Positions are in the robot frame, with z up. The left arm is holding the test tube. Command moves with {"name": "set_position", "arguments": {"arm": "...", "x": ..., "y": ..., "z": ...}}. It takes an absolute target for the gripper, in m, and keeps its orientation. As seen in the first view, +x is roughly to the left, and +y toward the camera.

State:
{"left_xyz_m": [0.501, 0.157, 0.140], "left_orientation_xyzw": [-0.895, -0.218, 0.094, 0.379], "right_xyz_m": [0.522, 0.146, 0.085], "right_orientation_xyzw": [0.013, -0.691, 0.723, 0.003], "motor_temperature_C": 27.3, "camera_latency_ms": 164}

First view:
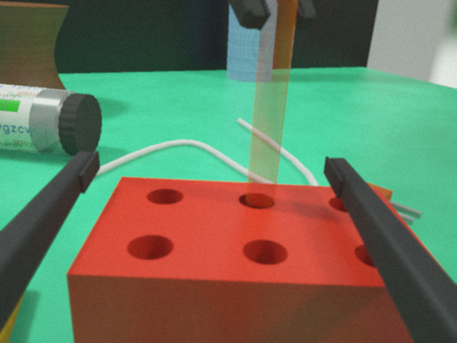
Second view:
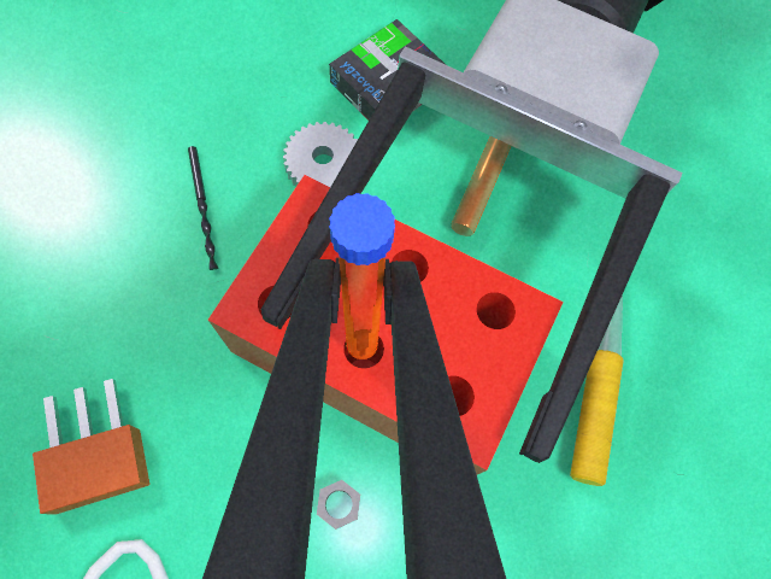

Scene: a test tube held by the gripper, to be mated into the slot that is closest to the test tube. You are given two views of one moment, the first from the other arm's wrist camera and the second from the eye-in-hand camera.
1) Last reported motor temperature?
27.3 C

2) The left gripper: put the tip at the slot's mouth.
{"name": "set_position", "arguments": {"arm": "left", "x": 0.502, "y": 0.156, "z": 0.140}}
